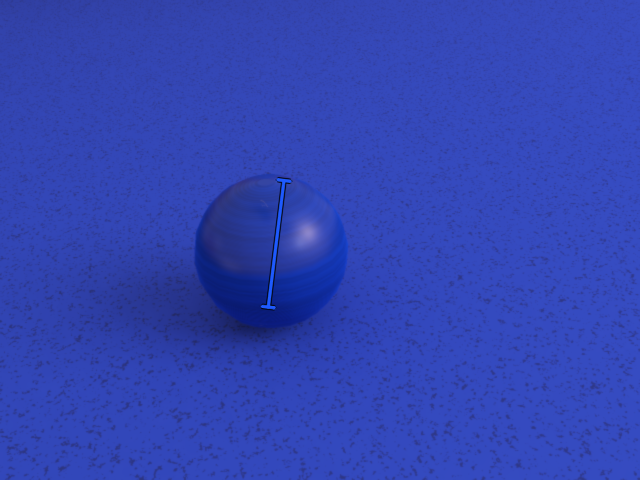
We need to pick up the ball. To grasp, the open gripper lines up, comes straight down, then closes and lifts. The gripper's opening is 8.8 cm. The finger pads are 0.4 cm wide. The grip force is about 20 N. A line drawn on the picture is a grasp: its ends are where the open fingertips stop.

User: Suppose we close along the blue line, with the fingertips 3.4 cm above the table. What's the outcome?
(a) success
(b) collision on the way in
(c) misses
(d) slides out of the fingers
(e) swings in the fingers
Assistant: a
